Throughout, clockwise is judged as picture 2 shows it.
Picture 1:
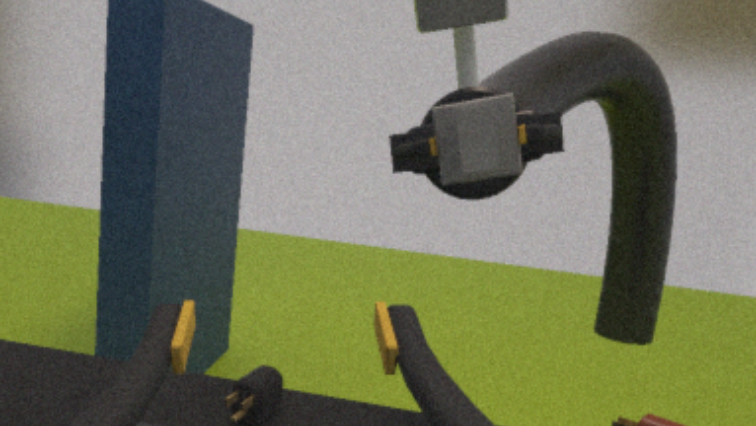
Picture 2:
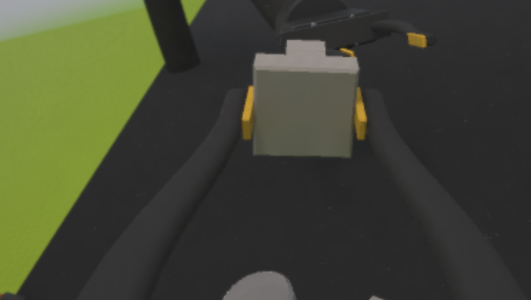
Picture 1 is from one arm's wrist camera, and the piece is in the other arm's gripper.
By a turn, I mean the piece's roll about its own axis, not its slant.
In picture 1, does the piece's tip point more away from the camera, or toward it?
toward

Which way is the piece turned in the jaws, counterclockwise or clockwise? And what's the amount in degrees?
clockwise, 1.9°
